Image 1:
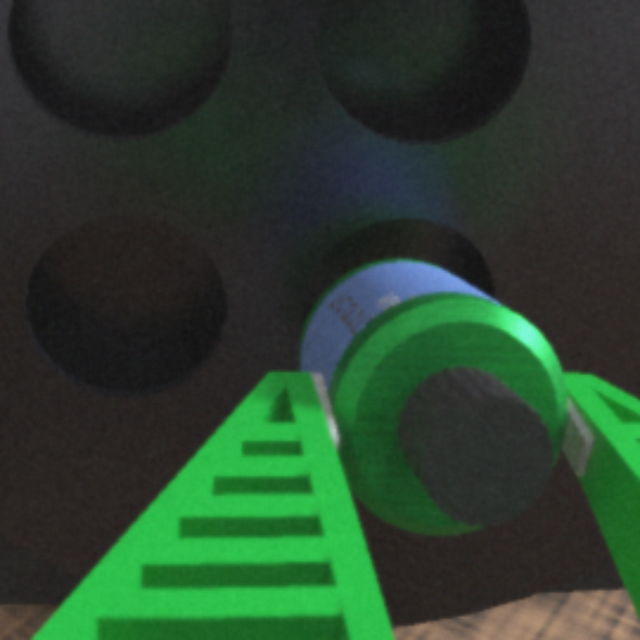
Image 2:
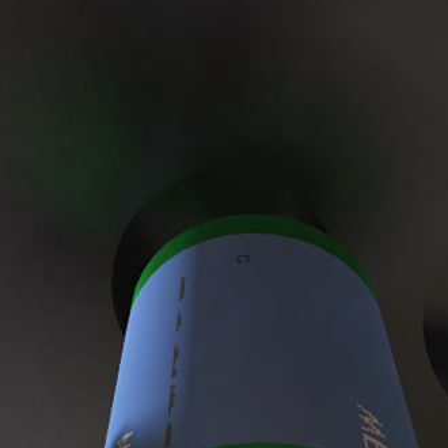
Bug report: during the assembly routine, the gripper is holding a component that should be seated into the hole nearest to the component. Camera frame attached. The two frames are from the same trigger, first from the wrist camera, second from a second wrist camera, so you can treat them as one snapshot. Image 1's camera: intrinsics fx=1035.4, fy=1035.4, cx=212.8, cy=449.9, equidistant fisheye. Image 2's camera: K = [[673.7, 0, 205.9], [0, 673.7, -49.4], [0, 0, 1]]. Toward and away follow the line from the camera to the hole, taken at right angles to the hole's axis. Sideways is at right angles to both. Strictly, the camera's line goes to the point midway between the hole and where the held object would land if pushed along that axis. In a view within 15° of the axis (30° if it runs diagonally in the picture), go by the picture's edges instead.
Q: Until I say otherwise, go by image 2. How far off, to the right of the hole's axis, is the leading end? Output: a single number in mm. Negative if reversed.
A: 3.1
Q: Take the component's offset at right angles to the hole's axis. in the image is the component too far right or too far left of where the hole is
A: too far right
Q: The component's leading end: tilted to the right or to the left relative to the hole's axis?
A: Right
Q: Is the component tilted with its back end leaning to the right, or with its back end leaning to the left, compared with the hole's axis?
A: Left
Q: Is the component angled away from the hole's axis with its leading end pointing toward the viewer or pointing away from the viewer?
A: Toward
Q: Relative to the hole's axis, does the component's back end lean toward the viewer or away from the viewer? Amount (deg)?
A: Away, 14 degrees
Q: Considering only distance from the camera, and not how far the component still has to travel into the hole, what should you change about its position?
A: Move it farther from the camera
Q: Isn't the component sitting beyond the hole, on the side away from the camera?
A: No
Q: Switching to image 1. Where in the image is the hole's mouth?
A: x=400, y=311
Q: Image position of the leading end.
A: x=393, y=353
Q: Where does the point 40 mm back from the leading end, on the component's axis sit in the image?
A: x=471, y=442
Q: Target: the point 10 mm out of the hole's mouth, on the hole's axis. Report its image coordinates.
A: x=414, y=342
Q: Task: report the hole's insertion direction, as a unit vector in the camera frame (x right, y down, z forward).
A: [-0.04, -0.55, 0.83]
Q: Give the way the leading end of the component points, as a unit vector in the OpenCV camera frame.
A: [-0.04, -0.32, 0.95]
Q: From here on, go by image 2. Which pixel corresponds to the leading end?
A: x=253, y=307
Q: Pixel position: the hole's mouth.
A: x=225, y=284
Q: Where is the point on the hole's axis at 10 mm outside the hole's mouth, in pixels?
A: x=228, y=327
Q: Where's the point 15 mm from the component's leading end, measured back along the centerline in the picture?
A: x=258, y=429
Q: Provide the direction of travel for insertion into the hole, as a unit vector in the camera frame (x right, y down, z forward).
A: [0.00, 0.00, 1.00]
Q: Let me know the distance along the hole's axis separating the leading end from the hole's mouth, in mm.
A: 9.3 mm
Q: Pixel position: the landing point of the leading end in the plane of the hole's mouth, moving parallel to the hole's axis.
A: x=248, y=269
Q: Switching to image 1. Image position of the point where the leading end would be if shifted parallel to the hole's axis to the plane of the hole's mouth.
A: x=381, y=324
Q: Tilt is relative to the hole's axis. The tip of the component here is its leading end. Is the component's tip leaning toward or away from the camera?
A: It's leaning away from the camera.
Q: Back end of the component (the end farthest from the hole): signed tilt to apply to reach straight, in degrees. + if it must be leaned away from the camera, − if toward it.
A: 13°
